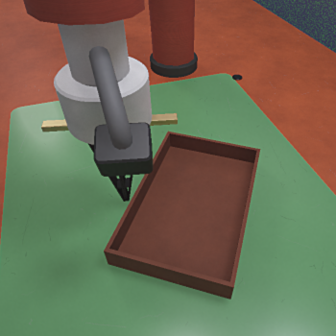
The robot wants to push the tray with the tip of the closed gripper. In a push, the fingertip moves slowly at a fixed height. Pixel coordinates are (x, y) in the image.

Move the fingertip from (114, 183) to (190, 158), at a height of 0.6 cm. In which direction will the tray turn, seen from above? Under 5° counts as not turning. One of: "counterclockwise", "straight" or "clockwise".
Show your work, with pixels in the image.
In the image, it goes mostly right.
The center of mass is at (193, 202).
The push's line passes above the center of mass.
Pushing right, above the center of mass, turns it clockwise.
Answer: clockwise
